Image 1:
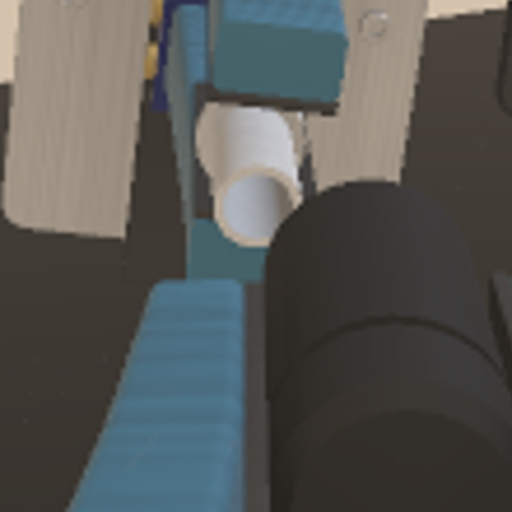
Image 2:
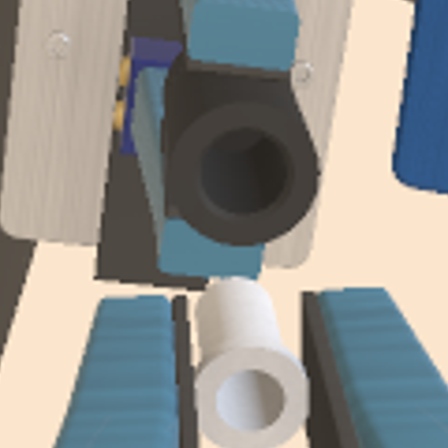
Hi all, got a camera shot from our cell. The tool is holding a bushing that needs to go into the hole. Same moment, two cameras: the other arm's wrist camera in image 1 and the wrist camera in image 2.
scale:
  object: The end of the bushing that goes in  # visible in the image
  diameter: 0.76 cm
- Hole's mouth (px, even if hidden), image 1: (367, 277)
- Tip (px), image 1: (258, 206)
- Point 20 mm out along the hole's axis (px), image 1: (352, 182)
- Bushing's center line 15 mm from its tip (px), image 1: (251, 143)
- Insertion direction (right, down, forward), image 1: [0.02, 0.32, -0.95]
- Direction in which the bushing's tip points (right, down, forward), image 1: [0.05, 0.34, -0.94]
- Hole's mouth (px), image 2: (244, 175)
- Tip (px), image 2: (234, 313)
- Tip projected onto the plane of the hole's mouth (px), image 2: (223, 247)
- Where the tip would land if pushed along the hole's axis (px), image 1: (260, 293)

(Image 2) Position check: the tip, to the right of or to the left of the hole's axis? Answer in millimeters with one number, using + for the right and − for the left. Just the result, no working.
-3.6

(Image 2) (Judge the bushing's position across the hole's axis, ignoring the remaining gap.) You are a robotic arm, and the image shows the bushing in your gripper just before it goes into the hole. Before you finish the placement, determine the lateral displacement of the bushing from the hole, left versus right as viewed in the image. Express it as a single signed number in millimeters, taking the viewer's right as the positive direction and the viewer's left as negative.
-3.6 mm

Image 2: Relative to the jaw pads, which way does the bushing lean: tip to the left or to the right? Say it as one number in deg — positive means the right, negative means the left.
-1.0

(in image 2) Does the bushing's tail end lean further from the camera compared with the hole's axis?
Yes

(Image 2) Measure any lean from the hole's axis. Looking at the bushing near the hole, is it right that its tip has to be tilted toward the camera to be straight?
No

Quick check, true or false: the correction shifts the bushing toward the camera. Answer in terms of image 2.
True

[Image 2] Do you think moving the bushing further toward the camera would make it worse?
No

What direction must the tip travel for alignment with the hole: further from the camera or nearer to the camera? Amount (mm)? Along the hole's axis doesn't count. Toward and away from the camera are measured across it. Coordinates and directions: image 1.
Nearer, 0.5 mm

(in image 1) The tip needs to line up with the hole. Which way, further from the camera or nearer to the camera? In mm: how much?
Nearer, 0.5 mm
